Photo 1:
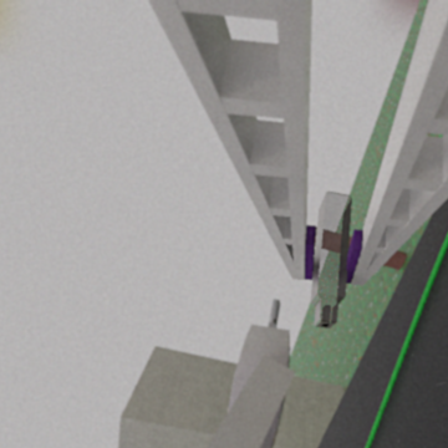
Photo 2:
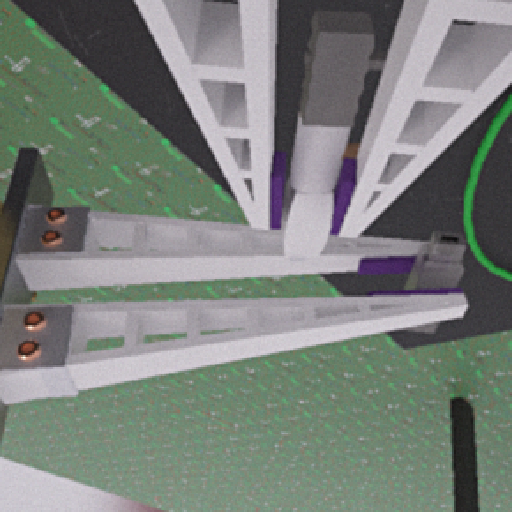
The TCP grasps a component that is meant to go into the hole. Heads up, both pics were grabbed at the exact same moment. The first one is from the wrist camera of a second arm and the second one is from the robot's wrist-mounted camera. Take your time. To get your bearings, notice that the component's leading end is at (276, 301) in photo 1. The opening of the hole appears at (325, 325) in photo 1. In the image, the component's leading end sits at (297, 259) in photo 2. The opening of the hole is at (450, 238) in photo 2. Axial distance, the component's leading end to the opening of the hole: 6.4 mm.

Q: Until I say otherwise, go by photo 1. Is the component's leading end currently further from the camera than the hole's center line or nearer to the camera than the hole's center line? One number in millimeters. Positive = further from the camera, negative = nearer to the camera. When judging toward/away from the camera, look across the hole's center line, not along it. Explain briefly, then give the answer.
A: Photo 1: leading end at (276, 301), hole at (325, 325)
Photo 2: leading end at (297, 259), hole at (450, 238)
Let g be the gap along the axis, d the offset away from photo 1's camera, and s the offset to the right in photo 1
s ≈ -10.9 mm
In photo 1 it looks -3.5 mm out along the axis: 0.97 g + 0.23 d + 0.01 s = -3.5
In photo 2 it looks -29.6 mm across the axis (right is positive): 0.86 d - 0.51 s = -29.6
Solving: g = 6.2 mm, d = -40.9 mm
Final answer: -40.9

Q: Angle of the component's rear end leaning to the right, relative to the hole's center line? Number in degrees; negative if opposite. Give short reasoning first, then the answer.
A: Leading end at (276, 301)
10 mm back along its center line: (266, 357)
If it were straight, that would be at (270, 357)
The difference has a component of 3.7 px to the left
At about 5.86 px/mm, that's 3.7 / 5.86 = 0.6 mm
Its rear end leans asin(0.6 / 10) = 3° that way, so its leading end points to the right
Final answer: -3

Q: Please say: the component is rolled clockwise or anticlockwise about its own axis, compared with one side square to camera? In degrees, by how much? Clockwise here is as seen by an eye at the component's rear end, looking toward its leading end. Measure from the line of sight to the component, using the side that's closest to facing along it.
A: Anticlockwise, 5°

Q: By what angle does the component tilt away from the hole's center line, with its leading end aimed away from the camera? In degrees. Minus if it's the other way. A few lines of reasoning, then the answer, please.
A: If it were straight, the component would be seen about 74° from end-on
It's seen about 76° from end-on
Its rear end leans 76 - 74 = 2° further from the camera, so its leading end points nearer to the camera
Final answer: -2

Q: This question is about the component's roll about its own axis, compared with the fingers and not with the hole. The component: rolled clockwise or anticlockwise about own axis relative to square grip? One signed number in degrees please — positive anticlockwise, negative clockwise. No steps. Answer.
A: 9
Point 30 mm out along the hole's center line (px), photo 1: (316, 438)
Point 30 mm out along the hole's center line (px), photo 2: (489, 147)
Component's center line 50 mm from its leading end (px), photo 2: (333, 78)
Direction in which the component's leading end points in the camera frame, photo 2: [-0.10, 0.57, 0.81]
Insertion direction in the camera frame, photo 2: [-0.06, 0.62, 0.78]
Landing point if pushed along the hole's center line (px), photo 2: (295, 275)
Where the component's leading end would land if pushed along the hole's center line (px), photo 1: (280, 268)
